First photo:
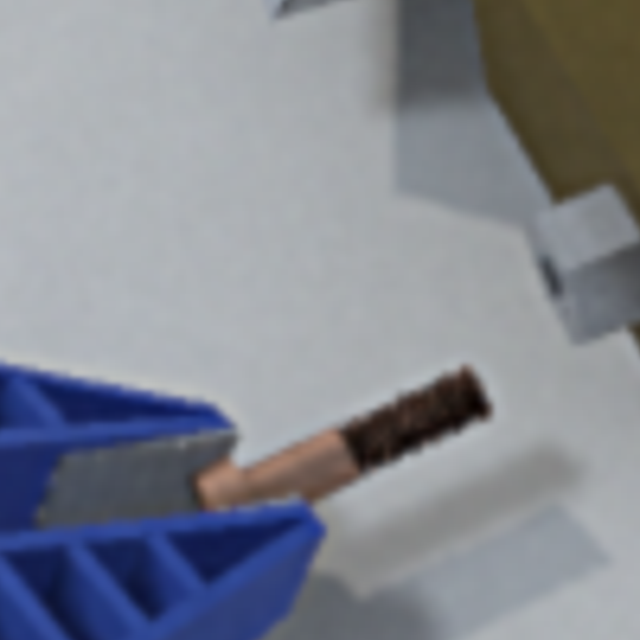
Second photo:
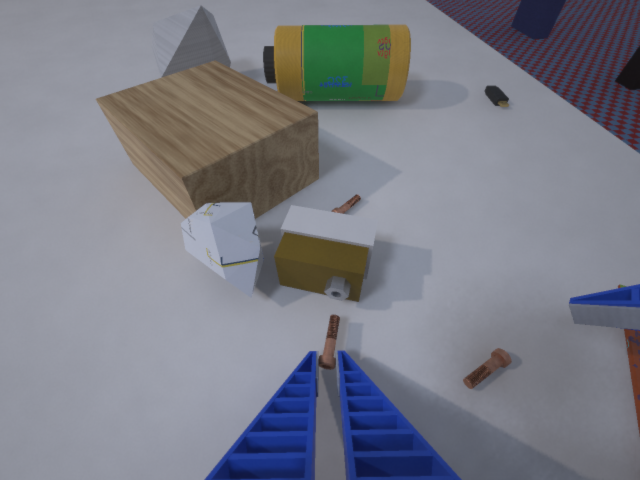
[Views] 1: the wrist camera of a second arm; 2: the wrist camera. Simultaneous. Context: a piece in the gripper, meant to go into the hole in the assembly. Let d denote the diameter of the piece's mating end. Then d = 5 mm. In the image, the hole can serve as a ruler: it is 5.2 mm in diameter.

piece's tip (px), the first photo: (480, 390)
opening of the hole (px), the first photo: (553, 283)
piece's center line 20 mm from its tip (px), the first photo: (250, 499)
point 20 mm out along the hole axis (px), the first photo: (314, 384)
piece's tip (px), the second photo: (335, 316)
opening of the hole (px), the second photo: (336, 294)
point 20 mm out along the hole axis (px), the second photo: (326, 333)
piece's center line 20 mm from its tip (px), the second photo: (327, 358)
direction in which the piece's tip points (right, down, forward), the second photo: [0.19, -0.75, 0.63]
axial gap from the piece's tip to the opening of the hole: 8 mm
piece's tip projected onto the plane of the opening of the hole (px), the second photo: (338, 302)
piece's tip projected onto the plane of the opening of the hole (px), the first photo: (569, 352)
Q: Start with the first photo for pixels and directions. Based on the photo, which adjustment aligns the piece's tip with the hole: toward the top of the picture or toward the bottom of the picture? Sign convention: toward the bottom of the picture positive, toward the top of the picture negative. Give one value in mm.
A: -5
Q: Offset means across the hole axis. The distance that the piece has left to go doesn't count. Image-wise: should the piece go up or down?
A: Up
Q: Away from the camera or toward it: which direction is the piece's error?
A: Away from the camera.
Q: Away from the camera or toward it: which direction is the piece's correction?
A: Toward the camera.
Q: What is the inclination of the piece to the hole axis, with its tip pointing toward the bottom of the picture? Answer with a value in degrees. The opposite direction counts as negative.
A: -2
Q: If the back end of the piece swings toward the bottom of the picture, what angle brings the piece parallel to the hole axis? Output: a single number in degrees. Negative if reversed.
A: -2
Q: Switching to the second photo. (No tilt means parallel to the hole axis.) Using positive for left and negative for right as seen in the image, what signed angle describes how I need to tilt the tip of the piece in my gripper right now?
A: -3°
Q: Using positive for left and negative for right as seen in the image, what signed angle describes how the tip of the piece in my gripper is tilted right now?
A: 3°
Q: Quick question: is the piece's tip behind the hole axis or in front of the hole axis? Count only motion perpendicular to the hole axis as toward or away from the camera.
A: behind
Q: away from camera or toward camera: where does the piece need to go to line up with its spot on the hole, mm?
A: toward camera, 7 mm
